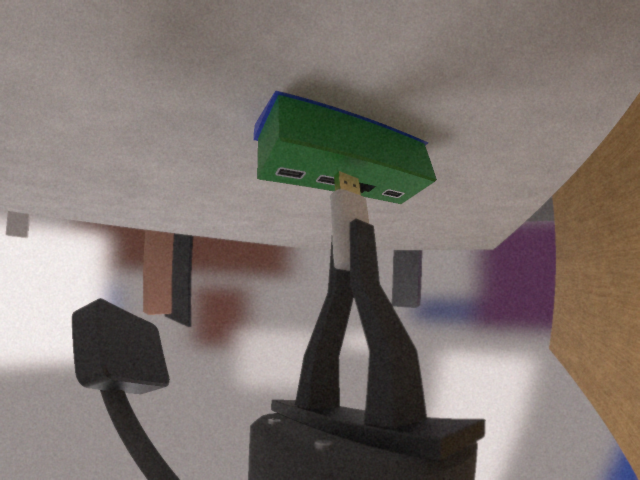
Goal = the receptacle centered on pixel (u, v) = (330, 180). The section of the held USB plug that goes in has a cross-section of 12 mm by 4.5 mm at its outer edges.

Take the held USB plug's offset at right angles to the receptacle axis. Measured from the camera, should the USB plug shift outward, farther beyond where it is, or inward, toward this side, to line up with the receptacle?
Outward
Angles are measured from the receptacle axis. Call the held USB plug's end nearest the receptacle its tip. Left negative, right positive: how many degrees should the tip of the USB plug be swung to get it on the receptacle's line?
-3°
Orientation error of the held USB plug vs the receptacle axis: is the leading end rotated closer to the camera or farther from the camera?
Farther
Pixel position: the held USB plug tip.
(346, 177)
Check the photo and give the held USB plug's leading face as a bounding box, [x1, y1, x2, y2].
[333, 170, 358, 183]
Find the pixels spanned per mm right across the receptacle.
1.9
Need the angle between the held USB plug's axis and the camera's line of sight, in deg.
53°
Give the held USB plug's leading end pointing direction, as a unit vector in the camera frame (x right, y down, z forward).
[-0.03, -0.91, 0.41]
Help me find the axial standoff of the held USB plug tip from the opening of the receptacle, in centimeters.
0.55 cm
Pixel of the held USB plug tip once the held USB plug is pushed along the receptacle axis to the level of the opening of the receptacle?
(344, 167)
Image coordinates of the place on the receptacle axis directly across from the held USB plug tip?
(331, 189)
